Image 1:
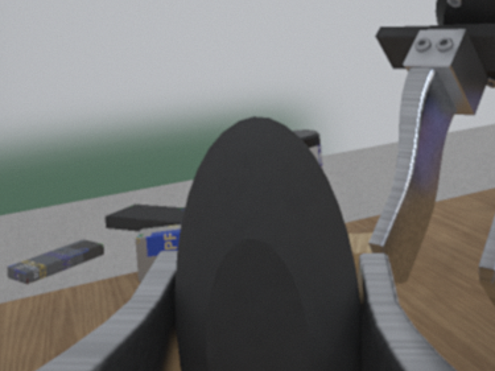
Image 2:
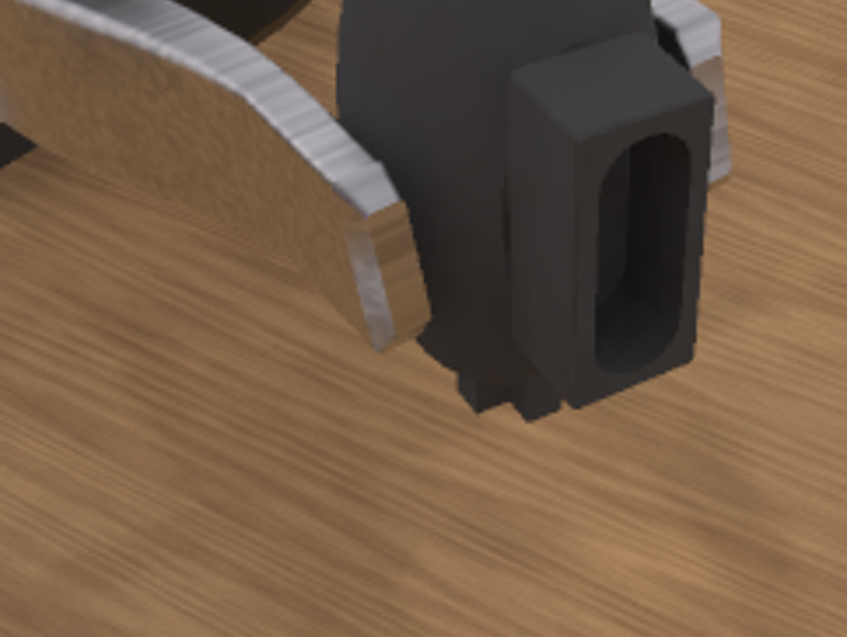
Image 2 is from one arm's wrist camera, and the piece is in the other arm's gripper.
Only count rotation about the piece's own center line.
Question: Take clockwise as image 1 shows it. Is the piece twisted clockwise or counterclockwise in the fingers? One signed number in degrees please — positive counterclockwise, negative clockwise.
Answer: 6
